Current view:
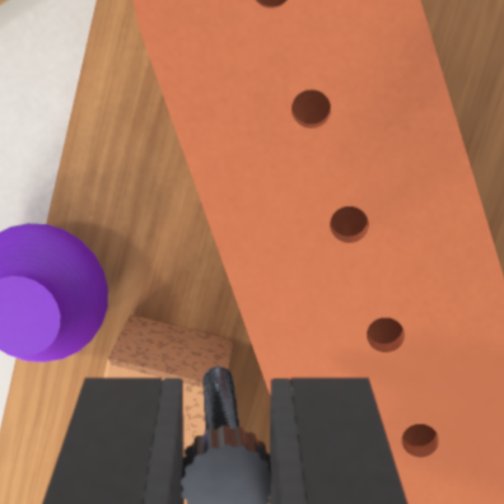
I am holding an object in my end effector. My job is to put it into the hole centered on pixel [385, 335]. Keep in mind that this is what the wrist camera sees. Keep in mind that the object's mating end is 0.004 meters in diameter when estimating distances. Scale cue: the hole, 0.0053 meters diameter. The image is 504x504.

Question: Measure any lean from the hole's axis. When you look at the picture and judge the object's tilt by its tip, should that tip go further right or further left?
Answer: The tip should go further right.
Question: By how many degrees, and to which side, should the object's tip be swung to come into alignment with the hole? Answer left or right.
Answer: 9 degrees, right
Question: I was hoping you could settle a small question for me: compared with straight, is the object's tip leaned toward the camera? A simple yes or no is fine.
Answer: Yes
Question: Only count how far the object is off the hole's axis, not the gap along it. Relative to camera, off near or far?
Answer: Near
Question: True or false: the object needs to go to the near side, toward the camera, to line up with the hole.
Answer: False
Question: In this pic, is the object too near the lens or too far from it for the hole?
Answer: Too near
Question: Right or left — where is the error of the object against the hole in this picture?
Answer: Left
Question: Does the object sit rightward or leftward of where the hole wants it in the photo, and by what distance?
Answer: Leftward, 22 mm
